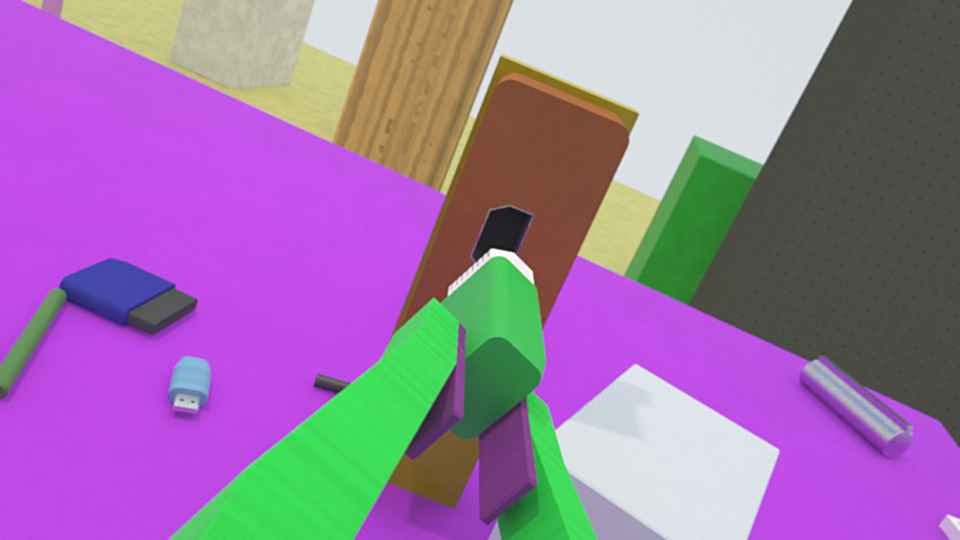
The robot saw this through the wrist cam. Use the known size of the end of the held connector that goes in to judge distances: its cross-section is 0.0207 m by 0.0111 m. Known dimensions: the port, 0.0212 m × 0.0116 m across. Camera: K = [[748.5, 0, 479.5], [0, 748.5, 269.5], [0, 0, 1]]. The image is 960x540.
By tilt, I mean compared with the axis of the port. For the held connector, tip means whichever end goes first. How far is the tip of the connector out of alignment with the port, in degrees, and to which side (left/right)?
4 degrees, left
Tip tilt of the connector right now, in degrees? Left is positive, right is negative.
+4°
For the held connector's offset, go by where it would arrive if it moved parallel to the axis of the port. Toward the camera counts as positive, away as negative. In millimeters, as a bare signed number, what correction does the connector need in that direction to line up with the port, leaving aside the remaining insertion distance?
1.7
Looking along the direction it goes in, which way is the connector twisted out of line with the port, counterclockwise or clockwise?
It's twisted 25° clockwise out of line.
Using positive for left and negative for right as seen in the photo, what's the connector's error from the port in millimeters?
+1.1 mm
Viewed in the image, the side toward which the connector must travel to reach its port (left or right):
Right
